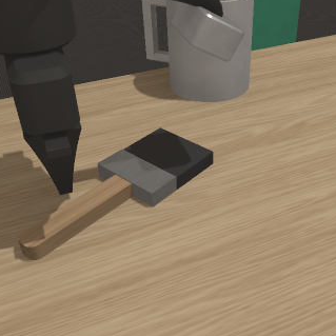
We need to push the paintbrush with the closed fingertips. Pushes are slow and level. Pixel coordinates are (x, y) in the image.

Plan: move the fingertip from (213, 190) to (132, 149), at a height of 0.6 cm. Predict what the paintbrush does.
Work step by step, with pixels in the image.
In the image, it goes mostly left.
The center of mass is at (133, 179).
The push's line passes above the center of mass.
Pushing left, above the center of mass, turns it counterclockwise.
Answer: It slides, and turns counterclockwise by about 40° (seen from above).
